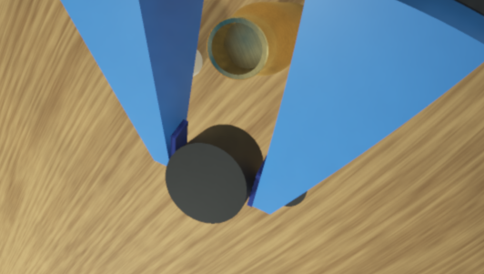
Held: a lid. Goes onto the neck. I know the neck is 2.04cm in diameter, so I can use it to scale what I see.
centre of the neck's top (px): [236, 48]
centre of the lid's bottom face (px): [227, 160]
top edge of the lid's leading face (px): [230, 124]
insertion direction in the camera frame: [0.46, -0.41, 0.79]
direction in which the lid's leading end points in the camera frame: [0.45, -0.37, 0.81]
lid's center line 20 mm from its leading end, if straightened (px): [203, 187]
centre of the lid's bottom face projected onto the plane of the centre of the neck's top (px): [232, 154]
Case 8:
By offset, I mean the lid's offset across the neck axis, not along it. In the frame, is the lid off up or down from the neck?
down
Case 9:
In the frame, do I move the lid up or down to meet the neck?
up
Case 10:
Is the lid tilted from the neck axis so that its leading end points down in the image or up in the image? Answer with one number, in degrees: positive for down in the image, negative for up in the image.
3
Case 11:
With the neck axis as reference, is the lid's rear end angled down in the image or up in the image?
up
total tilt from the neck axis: 3 degrees
